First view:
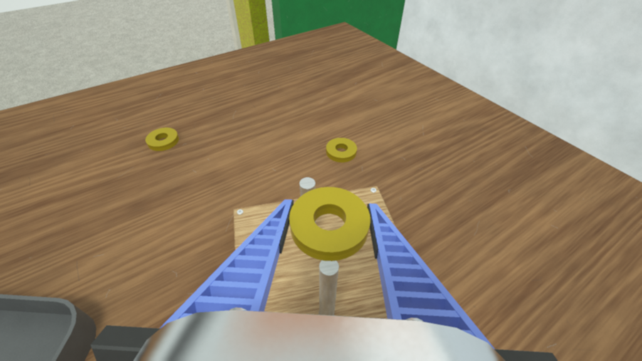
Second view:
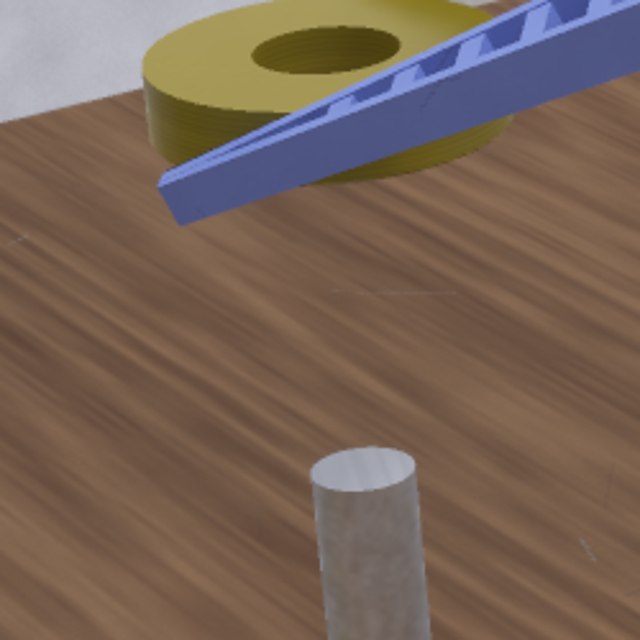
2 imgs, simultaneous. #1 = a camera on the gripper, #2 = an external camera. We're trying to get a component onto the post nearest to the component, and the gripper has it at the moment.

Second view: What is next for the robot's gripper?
It's lined up and straight, so push it straight on.
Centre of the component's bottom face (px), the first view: (329,226)
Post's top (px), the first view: (329,266)
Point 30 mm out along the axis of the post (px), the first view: (330,232)
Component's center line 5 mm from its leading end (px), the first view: (329,219)
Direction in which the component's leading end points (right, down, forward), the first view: [-0.01, 0.69, 0.73]
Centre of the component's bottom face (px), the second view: (333,122)
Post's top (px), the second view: (363,469)
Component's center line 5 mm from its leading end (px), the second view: (328,70)
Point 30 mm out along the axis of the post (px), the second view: (334,173)
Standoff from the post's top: 35.2 mm
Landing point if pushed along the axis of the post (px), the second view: (367,472)
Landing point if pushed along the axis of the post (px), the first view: (327,267)

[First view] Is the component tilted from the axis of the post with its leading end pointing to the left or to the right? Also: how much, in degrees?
0 degrees

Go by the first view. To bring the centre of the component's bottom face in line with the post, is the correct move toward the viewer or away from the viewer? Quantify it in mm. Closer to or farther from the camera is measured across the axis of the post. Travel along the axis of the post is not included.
Away, 0.5 mm
